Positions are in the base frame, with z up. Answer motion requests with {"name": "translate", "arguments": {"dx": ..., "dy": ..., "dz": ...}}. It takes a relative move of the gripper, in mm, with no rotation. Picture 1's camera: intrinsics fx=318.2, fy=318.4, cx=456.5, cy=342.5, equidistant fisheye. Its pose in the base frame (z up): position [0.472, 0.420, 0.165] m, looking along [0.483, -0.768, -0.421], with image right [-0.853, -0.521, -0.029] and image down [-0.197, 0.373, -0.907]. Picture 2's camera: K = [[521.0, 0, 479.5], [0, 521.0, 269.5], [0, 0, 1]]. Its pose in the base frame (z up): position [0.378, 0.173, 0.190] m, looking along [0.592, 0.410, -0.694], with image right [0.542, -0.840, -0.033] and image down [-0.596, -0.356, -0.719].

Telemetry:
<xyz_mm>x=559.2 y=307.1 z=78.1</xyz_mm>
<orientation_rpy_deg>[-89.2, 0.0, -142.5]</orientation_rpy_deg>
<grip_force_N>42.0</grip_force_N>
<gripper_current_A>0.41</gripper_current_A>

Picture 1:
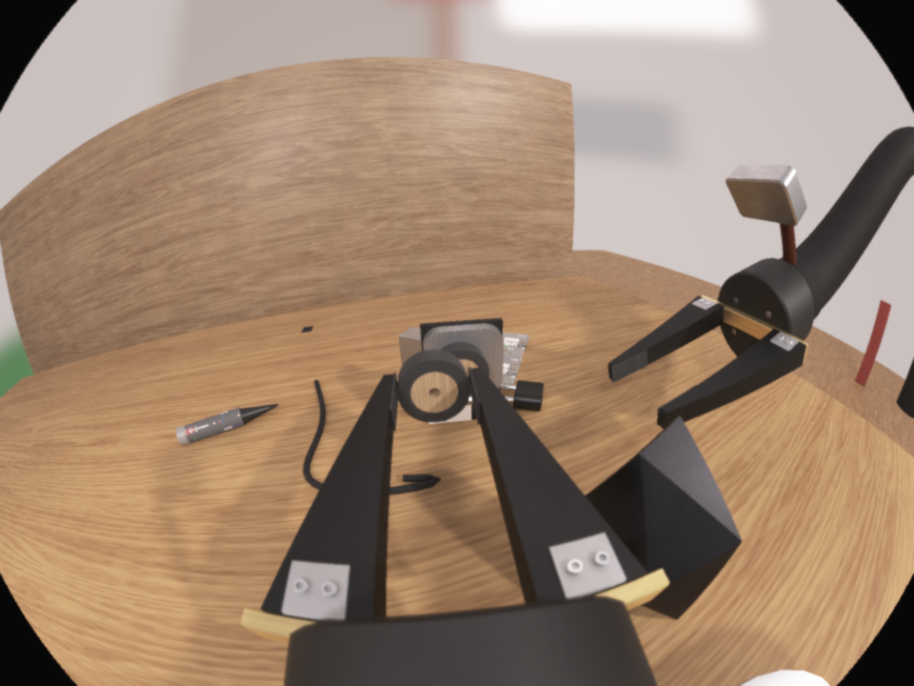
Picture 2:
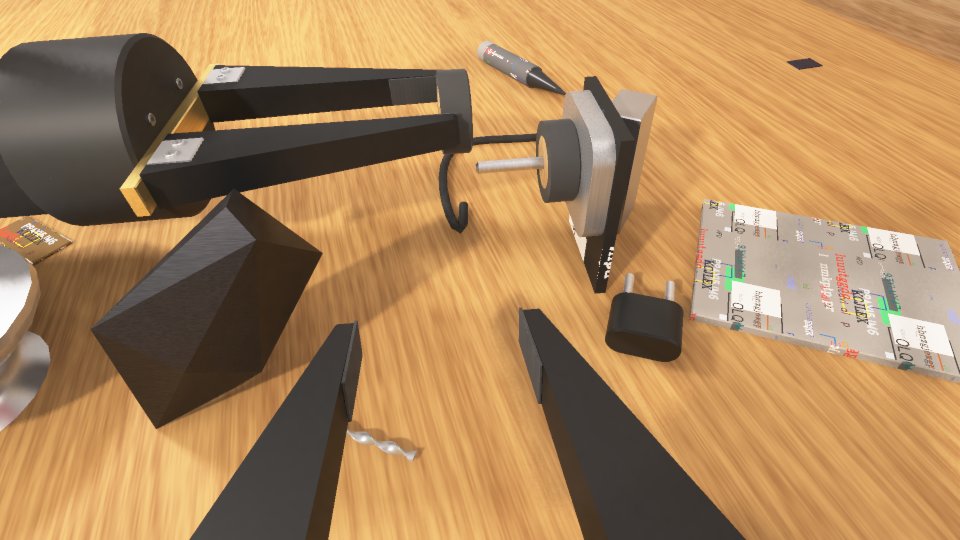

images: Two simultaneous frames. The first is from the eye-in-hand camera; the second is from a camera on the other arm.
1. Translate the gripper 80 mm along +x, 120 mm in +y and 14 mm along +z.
{"name": "translate", "arguments": {"dx": 80.0, "dy": 120.0, "dz": 14.0}}
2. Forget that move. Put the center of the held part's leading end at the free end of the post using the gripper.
{"name": "translate", "arguments": {"dx": -15.2, "dy": -13.2, "dz": -17.9}}
